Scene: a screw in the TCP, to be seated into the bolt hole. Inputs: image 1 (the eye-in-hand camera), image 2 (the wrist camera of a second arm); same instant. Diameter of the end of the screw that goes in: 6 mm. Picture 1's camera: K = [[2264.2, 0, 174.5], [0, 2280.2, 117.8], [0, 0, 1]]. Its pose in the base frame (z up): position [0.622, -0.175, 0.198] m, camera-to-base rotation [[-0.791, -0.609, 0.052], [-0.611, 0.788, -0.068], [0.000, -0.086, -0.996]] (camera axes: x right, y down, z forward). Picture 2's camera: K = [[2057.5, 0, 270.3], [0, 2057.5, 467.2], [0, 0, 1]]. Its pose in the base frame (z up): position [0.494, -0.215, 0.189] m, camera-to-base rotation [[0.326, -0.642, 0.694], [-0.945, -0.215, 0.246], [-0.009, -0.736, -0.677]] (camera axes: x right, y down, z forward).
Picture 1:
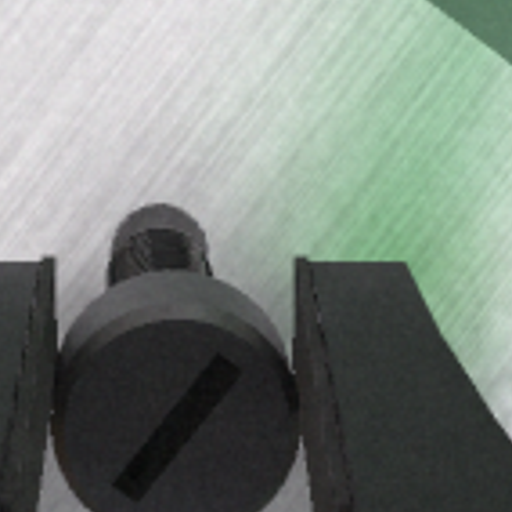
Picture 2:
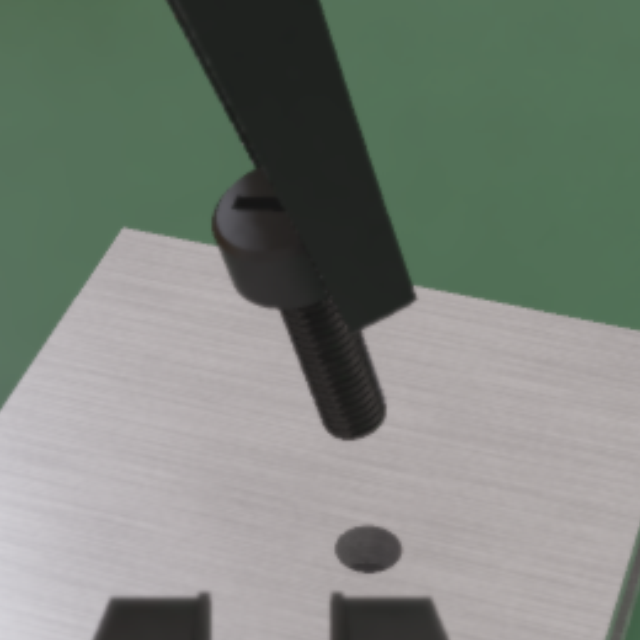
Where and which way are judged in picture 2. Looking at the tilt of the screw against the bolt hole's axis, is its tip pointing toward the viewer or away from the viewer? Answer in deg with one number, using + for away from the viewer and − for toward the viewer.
8
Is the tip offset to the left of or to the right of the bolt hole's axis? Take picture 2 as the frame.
left
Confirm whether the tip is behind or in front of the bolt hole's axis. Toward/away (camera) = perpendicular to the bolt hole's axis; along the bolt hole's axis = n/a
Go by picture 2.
in front
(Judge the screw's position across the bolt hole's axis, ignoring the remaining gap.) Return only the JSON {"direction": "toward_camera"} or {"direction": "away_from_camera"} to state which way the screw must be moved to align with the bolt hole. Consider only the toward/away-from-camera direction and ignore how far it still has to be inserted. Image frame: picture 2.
{"direction": "away_from_camera"}
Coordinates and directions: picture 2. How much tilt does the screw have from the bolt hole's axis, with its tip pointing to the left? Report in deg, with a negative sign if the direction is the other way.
-14
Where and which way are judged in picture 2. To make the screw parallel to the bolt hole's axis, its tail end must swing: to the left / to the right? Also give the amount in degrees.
right, 14 degrees
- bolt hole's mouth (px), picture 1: (159, 253)
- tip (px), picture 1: (158, 275)
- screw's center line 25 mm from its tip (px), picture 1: (176, 421)
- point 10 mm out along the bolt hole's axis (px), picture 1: (158, 249)
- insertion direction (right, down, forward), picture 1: [0.00, 0.09, 1.00]
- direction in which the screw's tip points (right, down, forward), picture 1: [-0.04, -0.20, 0.98]
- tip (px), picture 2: (355, 416)
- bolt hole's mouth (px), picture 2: (368, 549)
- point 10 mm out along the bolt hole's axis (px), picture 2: (371, 470)
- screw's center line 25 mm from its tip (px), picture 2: (282, 213)
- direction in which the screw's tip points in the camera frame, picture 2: [0.26, 0.62, 0.74]
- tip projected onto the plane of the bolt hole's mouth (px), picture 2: (351, 553)
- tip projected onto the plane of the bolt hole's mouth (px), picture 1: (160, 280)
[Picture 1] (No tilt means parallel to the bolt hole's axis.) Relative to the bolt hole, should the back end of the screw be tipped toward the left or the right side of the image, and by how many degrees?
Toward the left side, 2 degrees
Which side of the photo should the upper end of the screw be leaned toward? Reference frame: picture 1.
The left.
